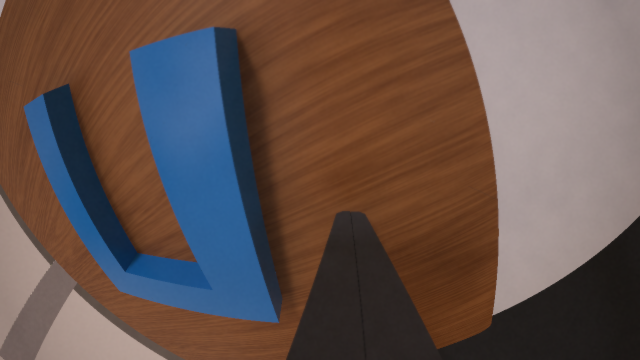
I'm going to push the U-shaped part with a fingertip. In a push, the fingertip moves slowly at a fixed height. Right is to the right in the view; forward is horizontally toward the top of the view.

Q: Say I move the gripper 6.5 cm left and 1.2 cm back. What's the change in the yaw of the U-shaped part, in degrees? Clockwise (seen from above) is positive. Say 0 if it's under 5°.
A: 0

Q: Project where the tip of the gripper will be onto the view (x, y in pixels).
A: [196, 230]

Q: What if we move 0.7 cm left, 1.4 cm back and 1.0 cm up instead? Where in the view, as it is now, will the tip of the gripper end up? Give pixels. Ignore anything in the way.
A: [331, 260]

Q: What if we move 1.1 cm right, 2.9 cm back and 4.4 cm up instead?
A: [381, 357]

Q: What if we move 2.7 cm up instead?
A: [355, 273]
